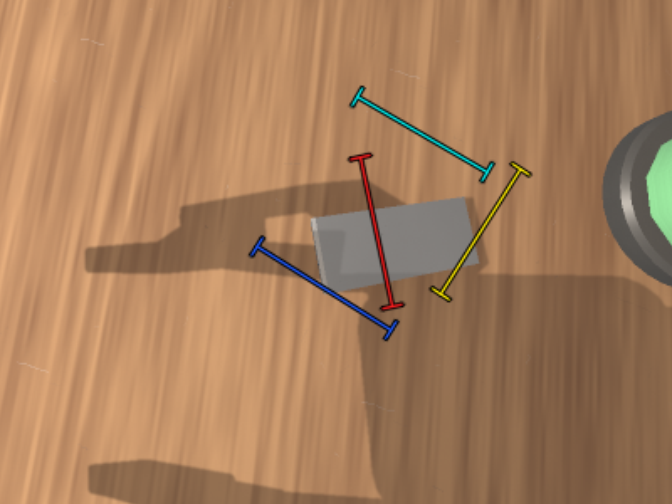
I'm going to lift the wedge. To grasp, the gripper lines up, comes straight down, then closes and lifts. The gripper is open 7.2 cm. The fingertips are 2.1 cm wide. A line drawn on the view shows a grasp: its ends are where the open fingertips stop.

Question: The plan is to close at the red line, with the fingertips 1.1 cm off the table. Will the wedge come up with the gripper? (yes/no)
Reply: yes
